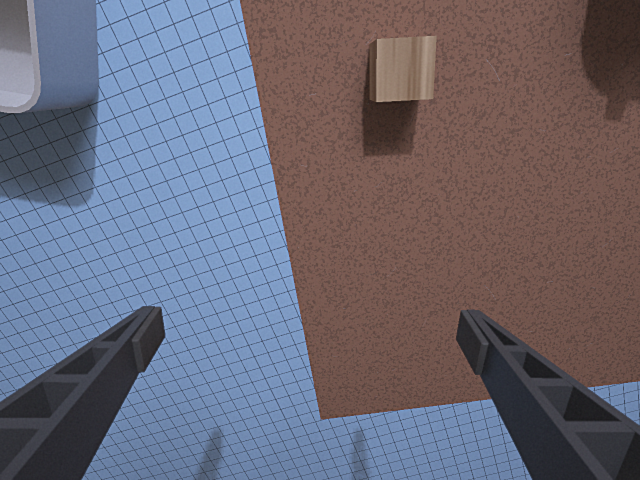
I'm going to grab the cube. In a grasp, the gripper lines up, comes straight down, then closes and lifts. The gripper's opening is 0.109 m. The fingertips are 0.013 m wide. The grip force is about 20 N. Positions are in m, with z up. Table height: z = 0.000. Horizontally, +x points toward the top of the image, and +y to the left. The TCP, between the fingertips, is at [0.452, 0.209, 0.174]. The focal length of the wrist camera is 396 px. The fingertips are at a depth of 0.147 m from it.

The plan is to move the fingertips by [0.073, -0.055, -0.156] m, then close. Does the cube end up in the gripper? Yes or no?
Yes

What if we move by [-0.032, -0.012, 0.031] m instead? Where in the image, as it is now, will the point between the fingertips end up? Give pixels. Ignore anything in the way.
[348, 458]

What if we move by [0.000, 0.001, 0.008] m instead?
[309, 336]

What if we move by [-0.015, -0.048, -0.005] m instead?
[432, 347]

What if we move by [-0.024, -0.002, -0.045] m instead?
[317, 312]
